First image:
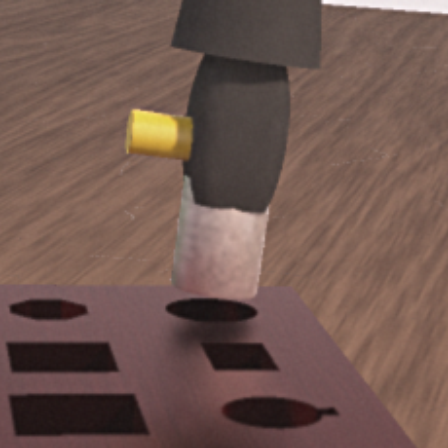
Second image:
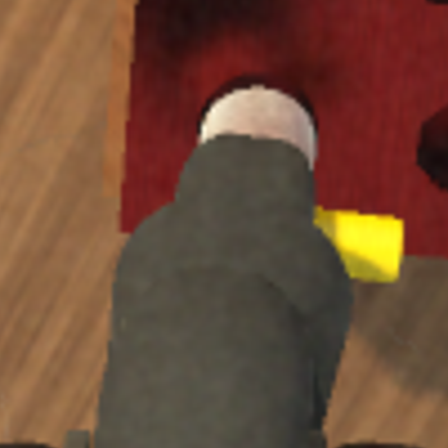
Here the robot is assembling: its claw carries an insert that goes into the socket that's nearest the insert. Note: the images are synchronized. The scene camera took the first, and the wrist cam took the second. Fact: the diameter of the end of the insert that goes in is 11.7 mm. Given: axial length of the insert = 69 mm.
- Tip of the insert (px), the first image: [213, 290]
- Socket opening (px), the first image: [211, 310]
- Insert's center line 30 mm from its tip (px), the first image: [244, 63]
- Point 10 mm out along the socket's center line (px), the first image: [215, 237]
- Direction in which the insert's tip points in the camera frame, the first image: [-0.15, 0.96, 0.25]
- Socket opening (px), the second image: [257, 130]
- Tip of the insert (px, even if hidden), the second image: [258, 138]
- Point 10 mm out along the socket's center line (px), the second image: [262, 167]
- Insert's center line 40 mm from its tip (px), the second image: [221, 363]
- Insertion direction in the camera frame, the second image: [0.00, -0.28, 0.96]
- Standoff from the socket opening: 3 mm
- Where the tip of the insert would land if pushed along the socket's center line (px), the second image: [257, 128]
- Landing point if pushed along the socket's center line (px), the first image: [212, 310]
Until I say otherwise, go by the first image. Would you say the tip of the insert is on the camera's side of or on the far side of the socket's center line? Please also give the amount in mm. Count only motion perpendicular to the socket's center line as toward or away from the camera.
0 mm
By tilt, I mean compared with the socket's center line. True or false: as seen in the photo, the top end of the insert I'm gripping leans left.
False
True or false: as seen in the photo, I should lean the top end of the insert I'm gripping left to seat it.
True
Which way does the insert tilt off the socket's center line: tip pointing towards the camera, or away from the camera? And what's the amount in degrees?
Towards, 5°
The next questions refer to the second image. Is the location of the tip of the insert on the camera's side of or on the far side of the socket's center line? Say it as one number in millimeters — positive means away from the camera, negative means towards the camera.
0
